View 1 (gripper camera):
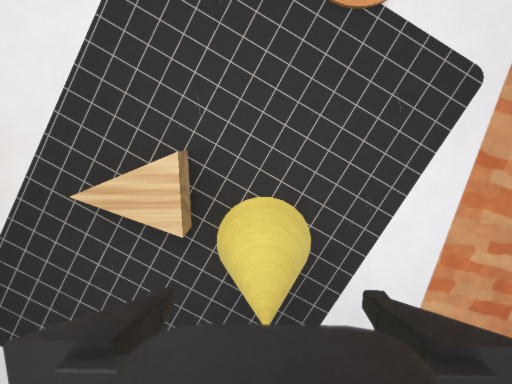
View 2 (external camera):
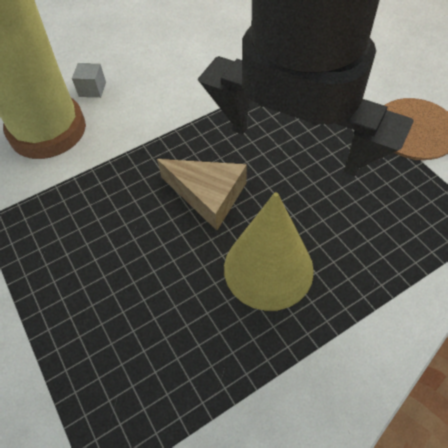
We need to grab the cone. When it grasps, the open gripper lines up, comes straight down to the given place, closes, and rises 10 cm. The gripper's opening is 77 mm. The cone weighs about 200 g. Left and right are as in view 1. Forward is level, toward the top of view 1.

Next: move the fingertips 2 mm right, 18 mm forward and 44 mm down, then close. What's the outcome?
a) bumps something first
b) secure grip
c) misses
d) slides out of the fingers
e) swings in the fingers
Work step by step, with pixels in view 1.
Open fingertips: (199, 224) and (340, 225)
Their height above the table: 96 mm
Way in: clear.
Between the pads: nothing. They close 33 mm to the side of it.
Answer: c
